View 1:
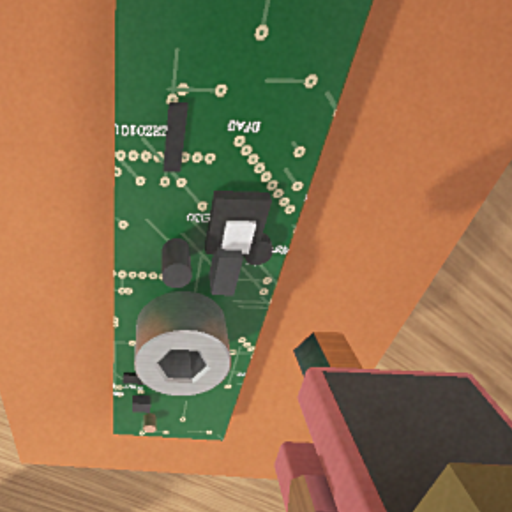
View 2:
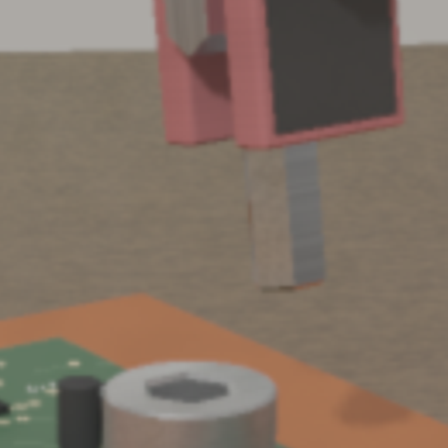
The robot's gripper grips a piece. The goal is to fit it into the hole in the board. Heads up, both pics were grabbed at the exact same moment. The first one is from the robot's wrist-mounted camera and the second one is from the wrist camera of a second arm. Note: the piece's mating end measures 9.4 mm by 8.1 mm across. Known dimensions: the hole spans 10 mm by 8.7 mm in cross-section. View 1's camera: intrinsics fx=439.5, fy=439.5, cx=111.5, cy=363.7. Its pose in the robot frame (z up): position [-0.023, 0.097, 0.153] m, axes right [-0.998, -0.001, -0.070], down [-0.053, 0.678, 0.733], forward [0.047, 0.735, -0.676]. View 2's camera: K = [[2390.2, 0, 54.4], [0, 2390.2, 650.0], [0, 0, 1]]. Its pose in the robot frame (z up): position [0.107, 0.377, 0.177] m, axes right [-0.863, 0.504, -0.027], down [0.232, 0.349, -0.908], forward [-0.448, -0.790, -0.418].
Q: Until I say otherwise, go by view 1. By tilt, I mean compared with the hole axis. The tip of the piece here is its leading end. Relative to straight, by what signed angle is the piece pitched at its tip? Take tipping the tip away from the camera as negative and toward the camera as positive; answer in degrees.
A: -8°
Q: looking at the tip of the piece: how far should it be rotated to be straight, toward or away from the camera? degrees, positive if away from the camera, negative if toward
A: -8°
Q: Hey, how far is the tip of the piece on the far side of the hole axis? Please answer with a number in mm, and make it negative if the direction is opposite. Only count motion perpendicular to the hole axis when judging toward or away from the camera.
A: -4
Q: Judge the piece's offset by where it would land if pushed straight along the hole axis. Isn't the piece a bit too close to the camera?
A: Yes
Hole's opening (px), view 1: (182, 366)
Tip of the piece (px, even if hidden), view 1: (319, 349)
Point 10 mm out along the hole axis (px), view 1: (184, 406)
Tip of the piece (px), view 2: (290, 285)
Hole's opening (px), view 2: (189, 387)
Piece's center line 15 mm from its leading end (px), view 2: (280, 157)
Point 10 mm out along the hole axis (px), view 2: (189, 300)
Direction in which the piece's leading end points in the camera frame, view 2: [0.11, 0.95, 0.30]
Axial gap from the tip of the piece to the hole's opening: 5 mm
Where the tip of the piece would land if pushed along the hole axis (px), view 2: (289, 327)
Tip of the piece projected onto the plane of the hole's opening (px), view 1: (312, 329)
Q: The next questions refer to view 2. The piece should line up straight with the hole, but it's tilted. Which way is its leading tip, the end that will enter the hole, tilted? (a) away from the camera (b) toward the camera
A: b
